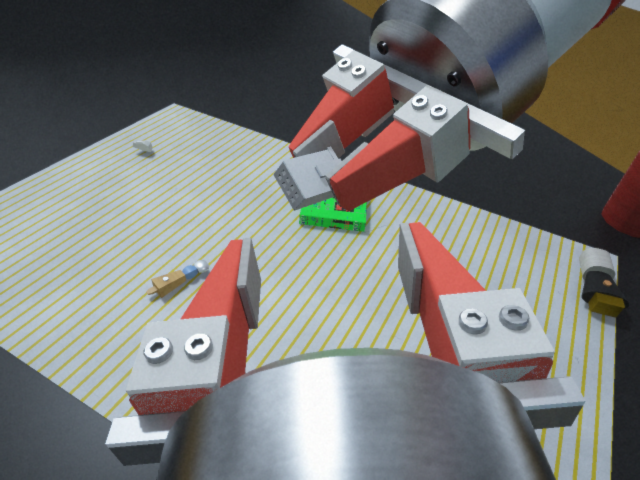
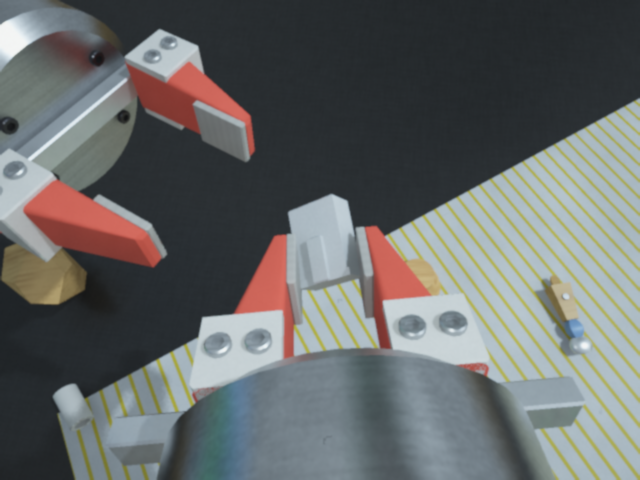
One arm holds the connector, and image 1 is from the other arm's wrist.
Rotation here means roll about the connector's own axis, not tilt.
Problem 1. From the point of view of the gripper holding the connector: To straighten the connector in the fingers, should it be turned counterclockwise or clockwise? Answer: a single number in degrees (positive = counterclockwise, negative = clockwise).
-31
